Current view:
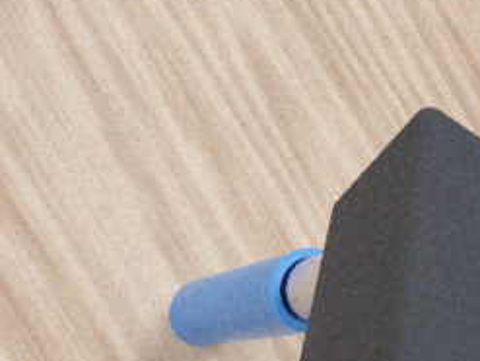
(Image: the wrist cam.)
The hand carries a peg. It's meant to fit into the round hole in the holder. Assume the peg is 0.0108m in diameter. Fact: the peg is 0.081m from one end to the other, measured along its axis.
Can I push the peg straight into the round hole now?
Yes. It's lined up and straight, so push it straight in.
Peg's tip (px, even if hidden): x=315, y=289
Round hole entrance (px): x=310, y=289
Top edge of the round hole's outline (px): x=305, y=257
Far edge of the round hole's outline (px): x=340, y=283
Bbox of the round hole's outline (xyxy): [279, 256, 340, 322]
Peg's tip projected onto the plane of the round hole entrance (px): x=310, y=290
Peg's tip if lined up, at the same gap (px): x=316, y=288
